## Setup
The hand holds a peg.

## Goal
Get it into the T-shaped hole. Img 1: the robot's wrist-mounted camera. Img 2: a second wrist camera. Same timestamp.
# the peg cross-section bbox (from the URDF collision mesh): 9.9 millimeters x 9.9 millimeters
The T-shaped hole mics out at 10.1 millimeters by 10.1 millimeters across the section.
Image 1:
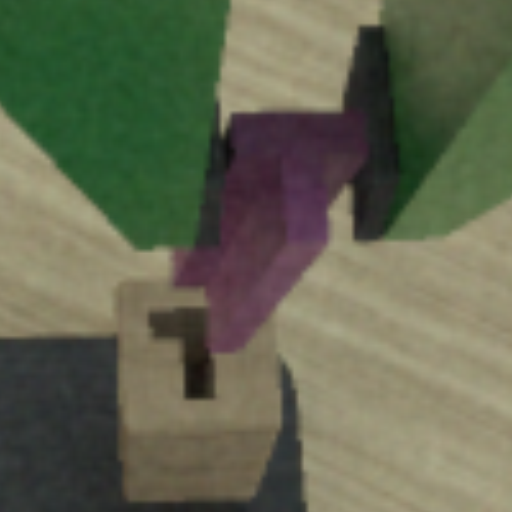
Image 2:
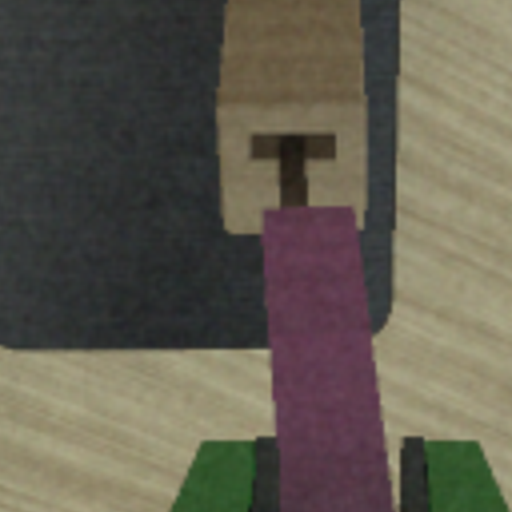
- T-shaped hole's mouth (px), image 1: [197, 352]
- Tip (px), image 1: [221, 303]
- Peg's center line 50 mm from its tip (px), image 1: [296, 188]
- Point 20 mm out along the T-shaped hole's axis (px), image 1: [204, 304]
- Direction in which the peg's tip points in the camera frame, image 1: [0.05, 0.27, 0.96]
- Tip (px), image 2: [308, 244]
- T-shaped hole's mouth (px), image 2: [292, 172]
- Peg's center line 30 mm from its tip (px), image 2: [327, 438]
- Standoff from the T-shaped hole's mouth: 17.2 mm
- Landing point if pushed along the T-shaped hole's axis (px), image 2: [308, 165]
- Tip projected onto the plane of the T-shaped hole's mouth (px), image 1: [214, 344]

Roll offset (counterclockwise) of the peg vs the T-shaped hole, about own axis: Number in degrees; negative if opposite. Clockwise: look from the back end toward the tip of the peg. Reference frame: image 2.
-0.2

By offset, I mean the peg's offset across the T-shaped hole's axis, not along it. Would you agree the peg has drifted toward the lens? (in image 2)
Yes

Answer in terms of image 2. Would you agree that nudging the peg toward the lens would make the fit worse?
Yes

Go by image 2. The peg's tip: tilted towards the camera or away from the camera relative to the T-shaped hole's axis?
Towards

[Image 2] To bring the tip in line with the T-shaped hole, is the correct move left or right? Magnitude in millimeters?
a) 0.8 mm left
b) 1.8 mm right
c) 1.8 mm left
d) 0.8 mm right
c

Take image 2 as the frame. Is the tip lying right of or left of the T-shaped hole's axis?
Right

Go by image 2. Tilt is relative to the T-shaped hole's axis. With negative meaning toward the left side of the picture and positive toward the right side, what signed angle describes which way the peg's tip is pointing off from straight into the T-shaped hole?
-3.5°

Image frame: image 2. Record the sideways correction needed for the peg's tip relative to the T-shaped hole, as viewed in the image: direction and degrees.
Right, 3.5°
